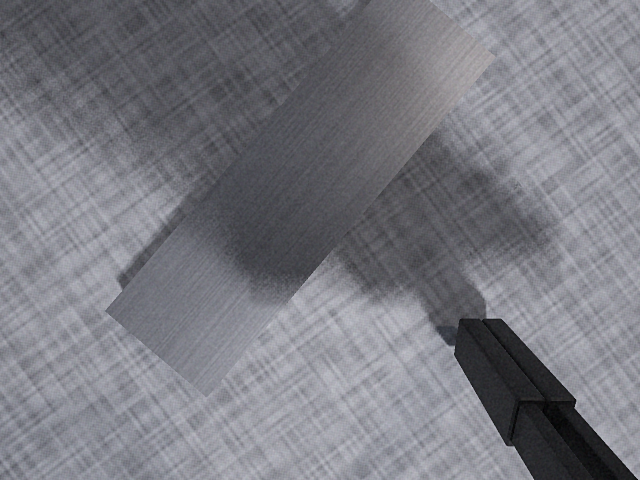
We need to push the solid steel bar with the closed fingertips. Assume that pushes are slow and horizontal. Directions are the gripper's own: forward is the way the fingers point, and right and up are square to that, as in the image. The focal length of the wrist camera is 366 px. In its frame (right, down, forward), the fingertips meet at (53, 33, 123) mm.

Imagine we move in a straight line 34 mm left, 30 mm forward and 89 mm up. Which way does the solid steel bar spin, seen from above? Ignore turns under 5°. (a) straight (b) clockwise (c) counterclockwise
c

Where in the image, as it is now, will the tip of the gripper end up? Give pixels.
(379, 59)

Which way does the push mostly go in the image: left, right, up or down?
up

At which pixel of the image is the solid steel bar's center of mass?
(302, 186)

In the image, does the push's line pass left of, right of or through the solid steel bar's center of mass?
Right of it
